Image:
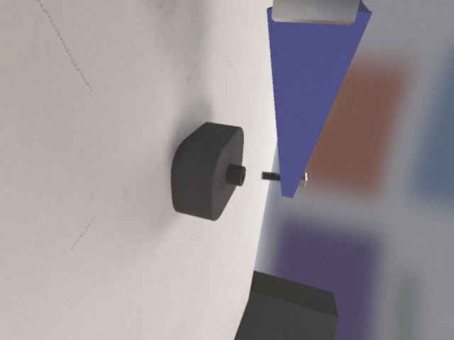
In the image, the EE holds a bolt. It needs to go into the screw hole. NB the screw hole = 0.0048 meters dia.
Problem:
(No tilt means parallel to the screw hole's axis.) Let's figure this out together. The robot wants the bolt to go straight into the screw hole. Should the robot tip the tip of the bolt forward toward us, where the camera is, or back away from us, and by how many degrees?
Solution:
Back away from us, 14 degrees.
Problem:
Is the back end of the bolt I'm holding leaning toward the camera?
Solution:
No.
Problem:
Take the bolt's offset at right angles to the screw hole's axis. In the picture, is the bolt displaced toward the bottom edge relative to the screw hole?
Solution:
No
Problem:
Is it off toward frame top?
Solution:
Yes
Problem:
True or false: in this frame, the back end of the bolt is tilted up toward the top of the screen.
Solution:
True
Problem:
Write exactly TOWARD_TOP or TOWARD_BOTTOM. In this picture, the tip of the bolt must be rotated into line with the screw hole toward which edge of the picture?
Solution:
TOWARD_TOP
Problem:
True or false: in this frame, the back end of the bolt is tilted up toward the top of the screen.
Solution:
True
